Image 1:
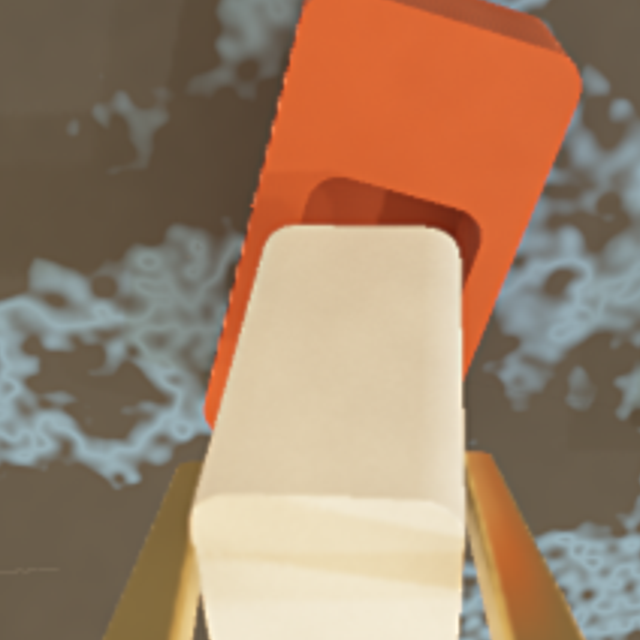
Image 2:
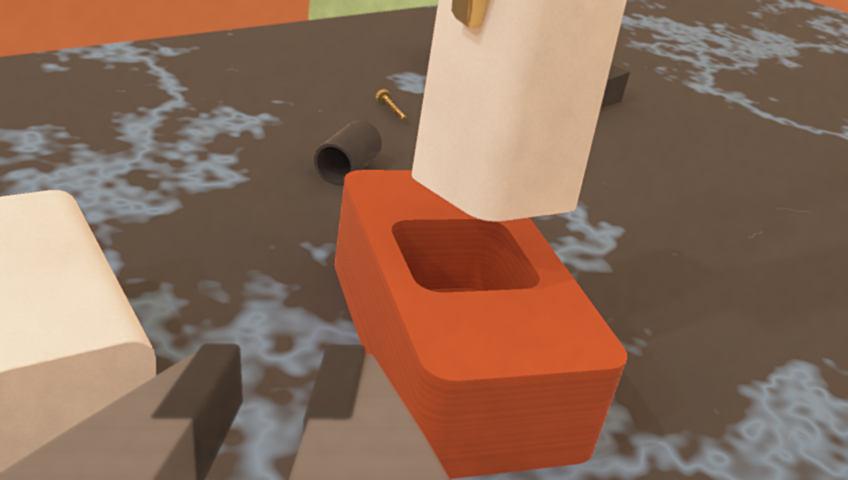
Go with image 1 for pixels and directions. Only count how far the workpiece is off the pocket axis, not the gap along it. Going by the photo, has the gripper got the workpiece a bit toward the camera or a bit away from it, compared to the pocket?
A bit toward the camera, 2.7 mm.
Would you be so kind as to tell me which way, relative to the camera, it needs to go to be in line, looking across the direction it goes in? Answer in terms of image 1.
Away from the camera
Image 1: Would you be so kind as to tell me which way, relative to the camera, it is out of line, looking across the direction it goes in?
Toward the camera
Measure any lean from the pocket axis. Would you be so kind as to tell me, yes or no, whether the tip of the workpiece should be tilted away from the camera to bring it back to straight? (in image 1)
Yes
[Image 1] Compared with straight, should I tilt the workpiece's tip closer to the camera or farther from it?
Farther from the camera.
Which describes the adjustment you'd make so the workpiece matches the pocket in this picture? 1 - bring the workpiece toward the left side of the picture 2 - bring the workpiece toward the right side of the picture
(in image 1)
2
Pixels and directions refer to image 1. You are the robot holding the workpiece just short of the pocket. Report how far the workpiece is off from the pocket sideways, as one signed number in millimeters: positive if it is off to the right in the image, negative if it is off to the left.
-3.3 mm
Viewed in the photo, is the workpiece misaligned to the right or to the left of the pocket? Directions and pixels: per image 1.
Left
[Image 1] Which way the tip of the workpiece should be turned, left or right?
It should be turned to the left.
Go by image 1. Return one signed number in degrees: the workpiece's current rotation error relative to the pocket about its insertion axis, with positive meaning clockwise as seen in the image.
-17
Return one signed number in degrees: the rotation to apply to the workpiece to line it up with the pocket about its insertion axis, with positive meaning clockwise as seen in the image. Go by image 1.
17
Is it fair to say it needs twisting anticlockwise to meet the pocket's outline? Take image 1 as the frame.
No
